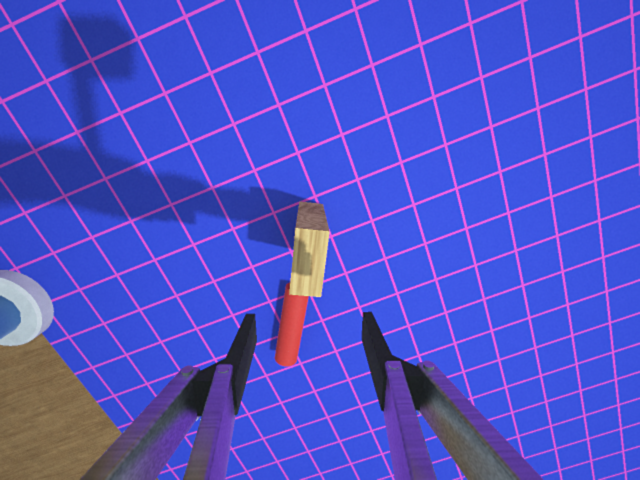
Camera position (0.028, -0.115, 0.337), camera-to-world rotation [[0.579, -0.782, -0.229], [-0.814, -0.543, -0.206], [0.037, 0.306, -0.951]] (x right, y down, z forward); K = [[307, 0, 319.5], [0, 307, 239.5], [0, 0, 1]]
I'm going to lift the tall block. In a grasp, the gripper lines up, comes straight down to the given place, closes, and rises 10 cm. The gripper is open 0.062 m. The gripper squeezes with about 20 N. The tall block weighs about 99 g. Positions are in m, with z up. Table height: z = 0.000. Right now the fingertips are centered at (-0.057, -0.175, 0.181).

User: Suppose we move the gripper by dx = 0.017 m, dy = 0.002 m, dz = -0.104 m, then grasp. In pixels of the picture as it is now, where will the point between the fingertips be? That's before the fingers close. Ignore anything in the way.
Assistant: (318, 245)

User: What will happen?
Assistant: It's held firmly, and lifts cleanly.
